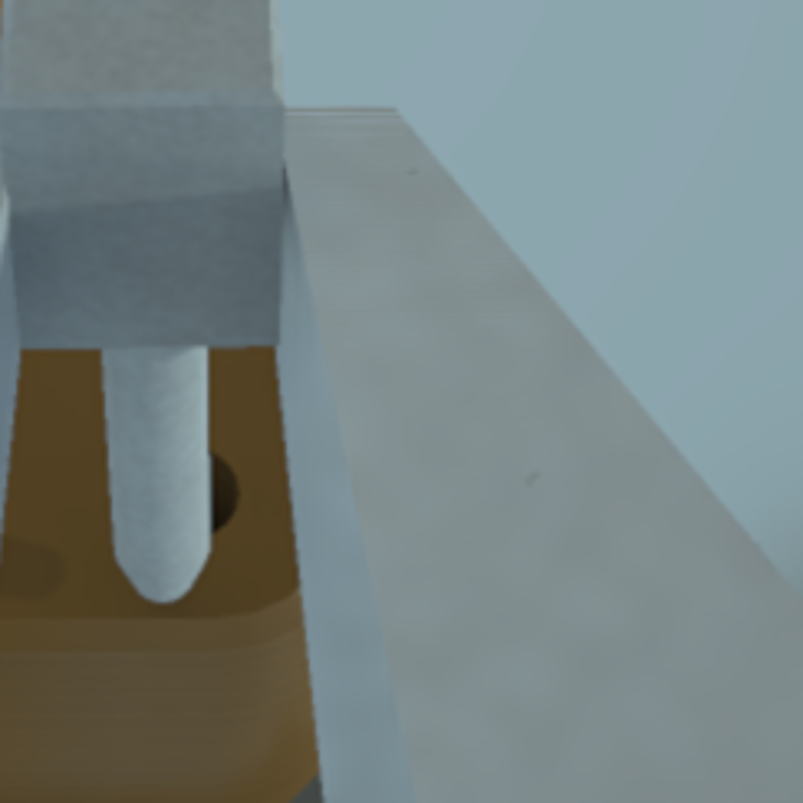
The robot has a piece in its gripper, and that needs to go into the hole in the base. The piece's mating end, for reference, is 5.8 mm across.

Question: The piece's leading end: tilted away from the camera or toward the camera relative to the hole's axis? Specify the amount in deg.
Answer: toward, 1°
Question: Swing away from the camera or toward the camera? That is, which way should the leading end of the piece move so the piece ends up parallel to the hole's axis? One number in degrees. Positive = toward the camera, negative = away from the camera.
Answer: -1
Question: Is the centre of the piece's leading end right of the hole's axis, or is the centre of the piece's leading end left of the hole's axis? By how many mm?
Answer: left, 1.6 mm
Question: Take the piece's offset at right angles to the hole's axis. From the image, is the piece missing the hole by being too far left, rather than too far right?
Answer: Yes
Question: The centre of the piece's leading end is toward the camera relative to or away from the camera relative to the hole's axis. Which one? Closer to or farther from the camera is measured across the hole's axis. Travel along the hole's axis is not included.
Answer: toward
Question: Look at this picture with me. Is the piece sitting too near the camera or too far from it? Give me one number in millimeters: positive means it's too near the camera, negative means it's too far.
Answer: +7.2 mm
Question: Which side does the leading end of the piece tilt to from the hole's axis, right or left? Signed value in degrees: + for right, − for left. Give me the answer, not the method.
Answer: 1
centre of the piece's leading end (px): (162, 573)
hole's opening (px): (187, 492)
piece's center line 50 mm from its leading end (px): (141, 28)
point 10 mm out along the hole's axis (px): (186, 407)
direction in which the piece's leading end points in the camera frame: [0.02, 0.73, 0.69]
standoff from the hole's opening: 2.6 mm
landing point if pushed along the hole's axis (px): (163, 594)
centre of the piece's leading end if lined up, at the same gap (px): (187, 471)
